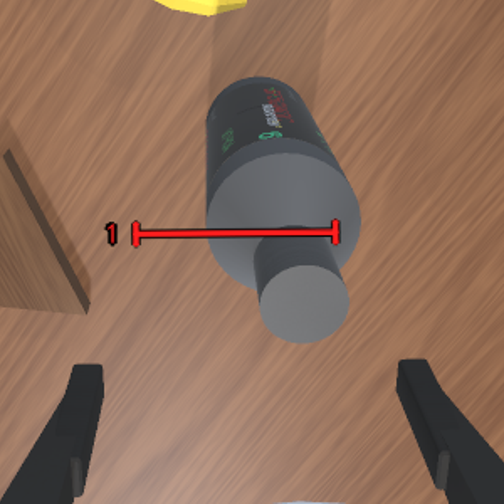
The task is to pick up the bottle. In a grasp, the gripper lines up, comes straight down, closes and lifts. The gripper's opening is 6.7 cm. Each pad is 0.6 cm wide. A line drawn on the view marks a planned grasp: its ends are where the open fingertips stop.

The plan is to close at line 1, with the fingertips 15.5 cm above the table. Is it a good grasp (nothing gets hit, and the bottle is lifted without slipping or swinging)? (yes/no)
no
